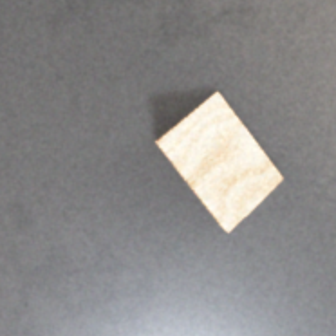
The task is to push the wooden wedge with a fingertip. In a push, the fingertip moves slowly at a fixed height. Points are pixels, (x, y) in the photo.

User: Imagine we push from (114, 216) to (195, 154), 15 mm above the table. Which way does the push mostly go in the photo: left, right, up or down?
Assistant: right

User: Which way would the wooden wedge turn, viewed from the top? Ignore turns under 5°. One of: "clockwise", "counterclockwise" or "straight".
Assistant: clockwise
